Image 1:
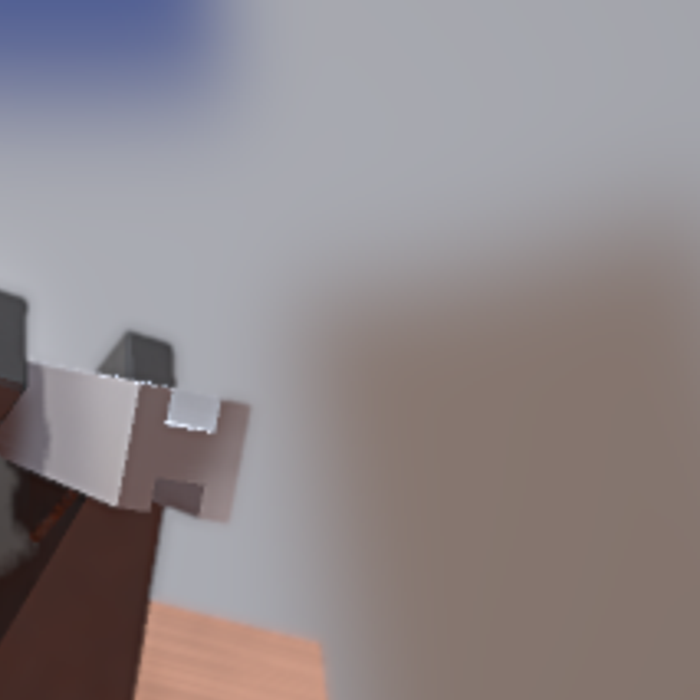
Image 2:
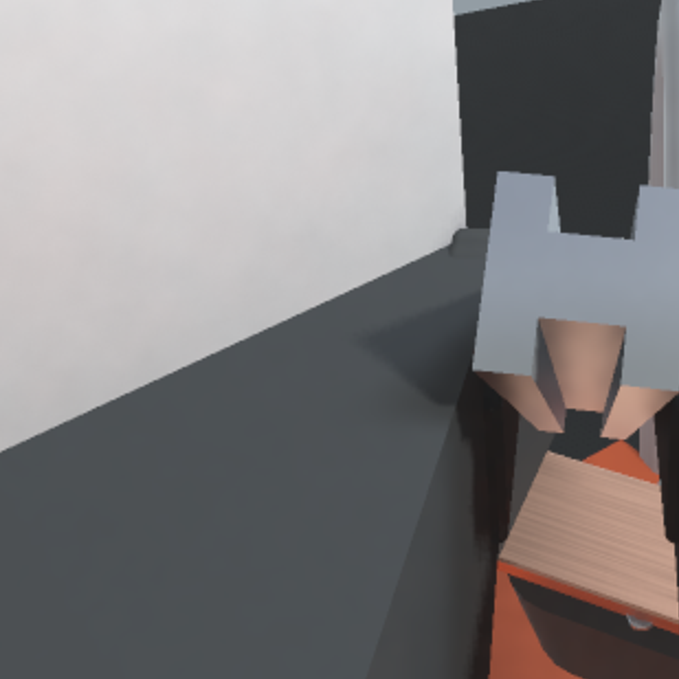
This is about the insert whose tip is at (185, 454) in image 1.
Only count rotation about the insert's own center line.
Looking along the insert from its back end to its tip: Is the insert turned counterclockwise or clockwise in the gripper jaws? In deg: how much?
Clockwise, 6°
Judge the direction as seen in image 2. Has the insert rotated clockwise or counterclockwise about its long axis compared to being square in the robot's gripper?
Clockwise
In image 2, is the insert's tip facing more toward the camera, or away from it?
Away
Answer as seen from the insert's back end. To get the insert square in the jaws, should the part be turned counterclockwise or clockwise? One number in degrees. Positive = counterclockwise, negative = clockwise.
6
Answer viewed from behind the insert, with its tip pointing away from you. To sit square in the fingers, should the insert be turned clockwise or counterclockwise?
Counterclockwise
